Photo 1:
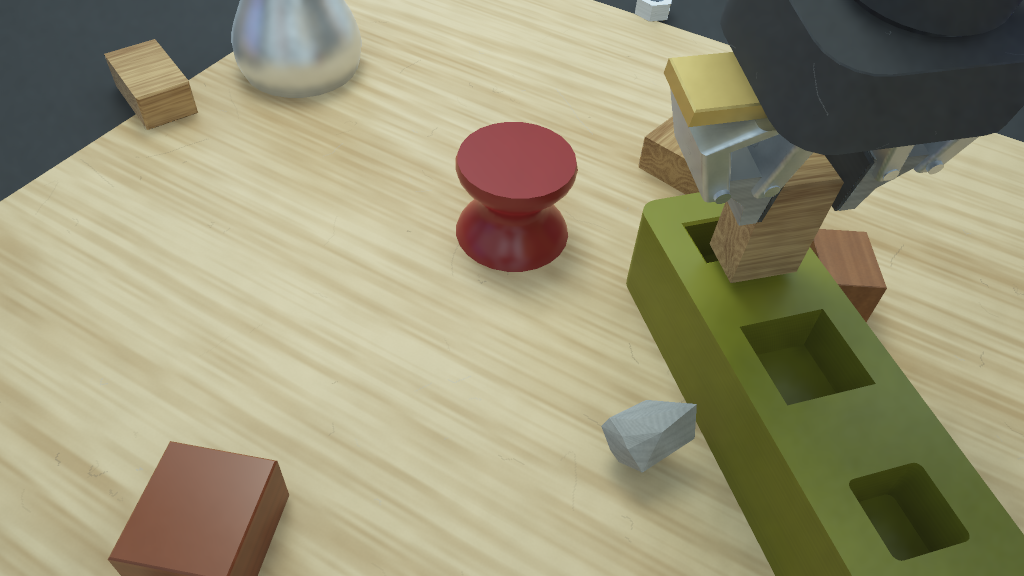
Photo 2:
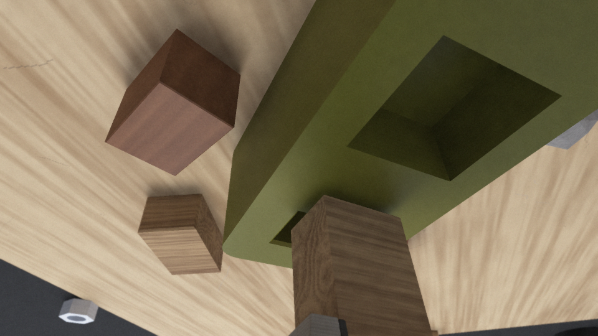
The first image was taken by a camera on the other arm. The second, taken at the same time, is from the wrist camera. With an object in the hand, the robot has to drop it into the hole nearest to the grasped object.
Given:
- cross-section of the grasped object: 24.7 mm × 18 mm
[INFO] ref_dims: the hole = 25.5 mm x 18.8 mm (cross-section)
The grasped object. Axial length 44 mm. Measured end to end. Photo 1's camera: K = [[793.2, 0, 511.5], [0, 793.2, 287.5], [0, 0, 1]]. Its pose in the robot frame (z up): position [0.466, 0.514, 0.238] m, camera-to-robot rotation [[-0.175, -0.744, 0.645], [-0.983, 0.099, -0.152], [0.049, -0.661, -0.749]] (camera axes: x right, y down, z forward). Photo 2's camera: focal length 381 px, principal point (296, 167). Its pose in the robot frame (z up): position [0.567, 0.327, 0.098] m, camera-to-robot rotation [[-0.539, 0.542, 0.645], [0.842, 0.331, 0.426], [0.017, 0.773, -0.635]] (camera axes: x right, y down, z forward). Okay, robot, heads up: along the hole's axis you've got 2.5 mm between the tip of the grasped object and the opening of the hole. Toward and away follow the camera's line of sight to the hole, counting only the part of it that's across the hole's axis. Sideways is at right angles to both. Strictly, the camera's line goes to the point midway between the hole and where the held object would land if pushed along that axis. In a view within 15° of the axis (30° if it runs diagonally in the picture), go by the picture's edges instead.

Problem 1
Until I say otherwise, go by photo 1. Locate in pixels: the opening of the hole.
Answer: (728, 236)

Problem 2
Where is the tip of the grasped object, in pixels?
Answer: (751, 259)

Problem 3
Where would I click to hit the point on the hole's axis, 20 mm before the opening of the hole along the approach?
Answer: (743, 195)

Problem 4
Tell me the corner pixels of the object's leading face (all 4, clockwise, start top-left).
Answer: (712, 247), (771, 237), (791, 272), (731, 282)

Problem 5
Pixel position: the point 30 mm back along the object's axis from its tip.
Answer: (779, 198)

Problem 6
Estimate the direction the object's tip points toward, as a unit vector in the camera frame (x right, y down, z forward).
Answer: [-0.06, 0.62, 0.78]

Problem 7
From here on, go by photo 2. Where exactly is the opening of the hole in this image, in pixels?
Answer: (322, 237)

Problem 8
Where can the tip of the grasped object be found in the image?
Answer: (344, 221)

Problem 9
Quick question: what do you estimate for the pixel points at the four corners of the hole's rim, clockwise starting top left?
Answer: (299, 213), (373, 232), (341, 257), (272, 242)

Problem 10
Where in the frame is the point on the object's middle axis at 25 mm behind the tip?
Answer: (358, 309)

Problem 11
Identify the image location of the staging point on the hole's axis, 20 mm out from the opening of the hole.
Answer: (326, 301)

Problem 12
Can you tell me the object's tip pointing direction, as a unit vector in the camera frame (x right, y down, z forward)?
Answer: [-0.05, -0.74, 0.67]

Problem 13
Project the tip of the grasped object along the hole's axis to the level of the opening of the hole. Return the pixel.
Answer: (343, 213)

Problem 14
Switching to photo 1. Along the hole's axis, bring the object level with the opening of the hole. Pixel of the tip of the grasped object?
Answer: (749, 264)

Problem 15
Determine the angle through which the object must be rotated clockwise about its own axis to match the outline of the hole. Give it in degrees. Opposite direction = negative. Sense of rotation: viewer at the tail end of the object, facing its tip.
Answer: -2

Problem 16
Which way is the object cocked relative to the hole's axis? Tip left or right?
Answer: left

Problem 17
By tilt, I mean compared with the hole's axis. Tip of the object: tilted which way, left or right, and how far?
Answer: 2° to the left

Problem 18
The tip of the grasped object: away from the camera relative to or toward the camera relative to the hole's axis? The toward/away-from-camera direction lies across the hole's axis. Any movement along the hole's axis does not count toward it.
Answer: toward

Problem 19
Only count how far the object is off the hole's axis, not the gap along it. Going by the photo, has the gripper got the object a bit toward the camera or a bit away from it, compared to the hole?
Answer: A bit toward the camera, 10.1 mm.

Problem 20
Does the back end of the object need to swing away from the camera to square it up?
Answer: Yes

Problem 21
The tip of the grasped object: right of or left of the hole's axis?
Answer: right

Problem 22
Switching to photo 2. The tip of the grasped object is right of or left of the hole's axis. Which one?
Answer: right
